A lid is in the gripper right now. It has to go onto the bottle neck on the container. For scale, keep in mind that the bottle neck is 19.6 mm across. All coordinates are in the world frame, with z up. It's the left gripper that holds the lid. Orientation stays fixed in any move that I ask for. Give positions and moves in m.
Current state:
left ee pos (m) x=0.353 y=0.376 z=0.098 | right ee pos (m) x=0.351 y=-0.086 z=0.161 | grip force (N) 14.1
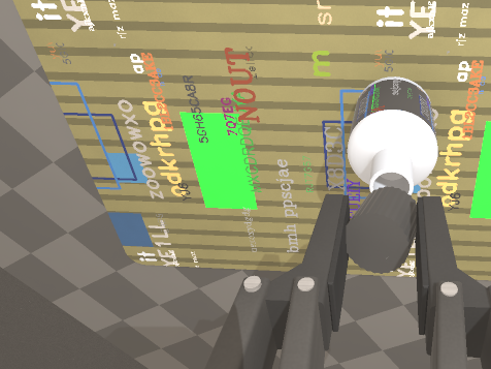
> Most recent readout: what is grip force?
14.1 N

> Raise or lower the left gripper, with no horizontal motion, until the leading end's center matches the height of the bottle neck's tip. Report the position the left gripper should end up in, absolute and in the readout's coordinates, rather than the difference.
x=0.353 y=0.376 z=0.080
